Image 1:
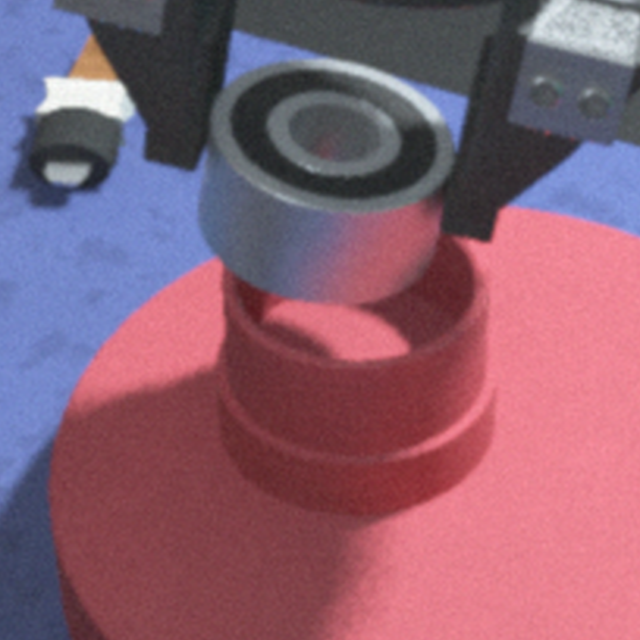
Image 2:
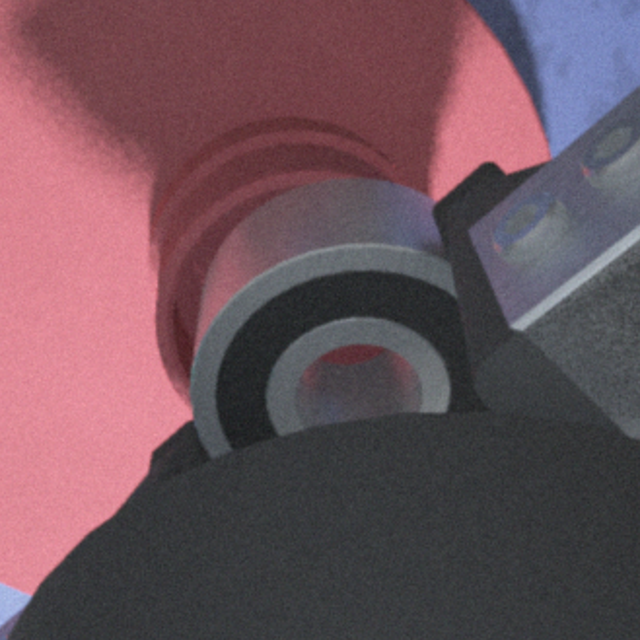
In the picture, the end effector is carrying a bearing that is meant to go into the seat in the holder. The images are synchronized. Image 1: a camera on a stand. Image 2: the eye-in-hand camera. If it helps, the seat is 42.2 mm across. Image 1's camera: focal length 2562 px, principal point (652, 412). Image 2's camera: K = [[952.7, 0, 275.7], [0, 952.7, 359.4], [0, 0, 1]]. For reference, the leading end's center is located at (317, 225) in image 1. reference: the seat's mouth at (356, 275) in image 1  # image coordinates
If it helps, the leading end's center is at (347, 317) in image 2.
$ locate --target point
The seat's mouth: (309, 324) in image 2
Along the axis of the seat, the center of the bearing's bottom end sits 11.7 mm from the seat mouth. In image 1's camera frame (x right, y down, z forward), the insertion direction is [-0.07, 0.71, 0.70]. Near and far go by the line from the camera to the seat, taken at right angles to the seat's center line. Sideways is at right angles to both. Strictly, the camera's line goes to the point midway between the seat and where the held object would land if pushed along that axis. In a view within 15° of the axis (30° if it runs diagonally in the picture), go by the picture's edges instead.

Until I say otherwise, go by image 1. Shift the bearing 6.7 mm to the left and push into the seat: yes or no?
No. That move goes the wrong way. Swing the bearing's back end 9 degrees to the left, pivoting on its leading end. Move the bearing 6.7 mm to the right. Then slide it straight in.
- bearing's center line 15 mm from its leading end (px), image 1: (329, 158)
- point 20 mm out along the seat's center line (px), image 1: (355, 189)
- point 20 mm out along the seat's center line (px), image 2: (327, 377)
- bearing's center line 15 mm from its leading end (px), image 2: (355, 374)
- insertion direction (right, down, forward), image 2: [-0.09, -0.40, 0.91]
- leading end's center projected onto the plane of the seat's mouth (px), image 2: (335, 290)
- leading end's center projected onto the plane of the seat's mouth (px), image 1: (318, 275)
